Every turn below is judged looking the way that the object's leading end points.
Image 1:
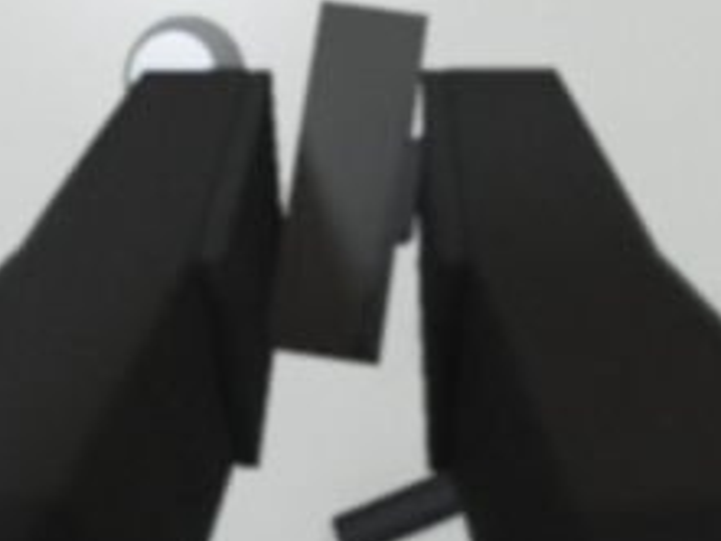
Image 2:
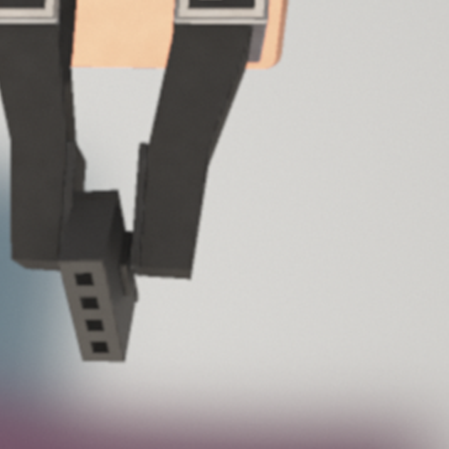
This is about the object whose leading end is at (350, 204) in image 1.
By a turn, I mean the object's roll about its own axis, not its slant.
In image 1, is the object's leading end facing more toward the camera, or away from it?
away

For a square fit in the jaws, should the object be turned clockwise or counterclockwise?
counterclockwise
